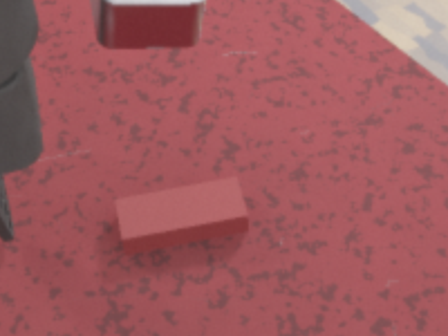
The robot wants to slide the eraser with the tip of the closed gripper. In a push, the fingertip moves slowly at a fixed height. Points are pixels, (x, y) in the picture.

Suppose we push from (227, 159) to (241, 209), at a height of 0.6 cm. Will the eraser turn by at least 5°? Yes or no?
Yes
